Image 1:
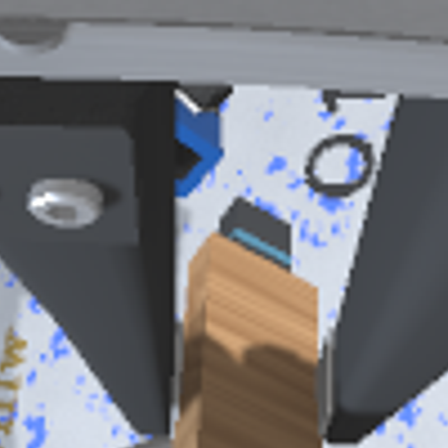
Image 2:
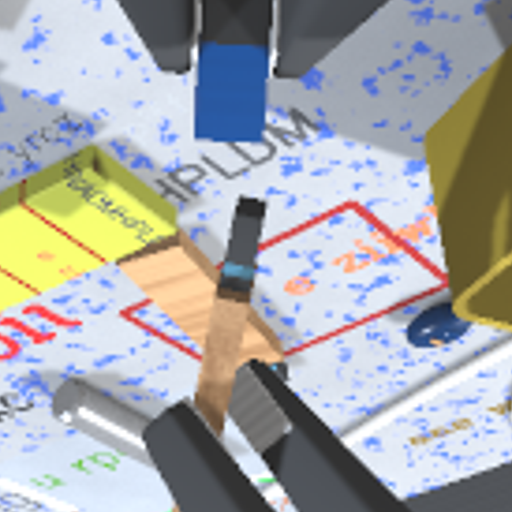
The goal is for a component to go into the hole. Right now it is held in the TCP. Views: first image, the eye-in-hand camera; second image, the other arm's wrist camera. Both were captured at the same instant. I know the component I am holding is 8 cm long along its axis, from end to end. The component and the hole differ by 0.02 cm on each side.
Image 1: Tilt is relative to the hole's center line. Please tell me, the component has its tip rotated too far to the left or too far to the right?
Too far to the right.

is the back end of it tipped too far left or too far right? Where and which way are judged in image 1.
left

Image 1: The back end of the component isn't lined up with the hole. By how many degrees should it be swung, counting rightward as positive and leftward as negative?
+4°

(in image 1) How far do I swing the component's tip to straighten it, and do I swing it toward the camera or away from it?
6°, away from the camera

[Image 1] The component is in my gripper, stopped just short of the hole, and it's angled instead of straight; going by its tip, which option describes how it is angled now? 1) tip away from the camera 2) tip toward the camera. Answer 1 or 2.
2

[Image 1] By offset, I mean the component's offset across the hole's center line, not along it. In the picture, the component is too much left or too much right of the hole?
Too much right

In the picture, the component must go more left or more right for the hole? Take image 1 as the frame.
More left

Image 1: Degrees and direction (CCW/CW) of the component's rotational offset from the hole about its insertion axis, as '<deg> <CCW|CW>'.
8 CCW

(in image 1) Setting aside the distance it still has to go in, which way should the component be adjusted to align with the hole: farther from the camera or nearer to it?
Nearer

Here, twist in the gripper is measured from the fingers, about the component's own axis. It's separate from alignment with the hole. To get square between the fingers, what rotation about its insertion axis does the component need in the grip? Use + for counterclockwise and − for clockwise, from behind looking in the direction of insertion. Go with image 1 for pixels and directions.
29°

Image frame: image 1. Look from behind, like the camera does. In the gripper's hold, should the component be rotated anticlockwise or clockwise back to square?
It should be rotated anticlockwise by 29 degrees.

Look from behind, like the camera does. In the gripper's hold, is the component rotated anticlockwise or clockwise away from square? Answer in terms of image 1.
It's rotated clockwise by 29 degrees.
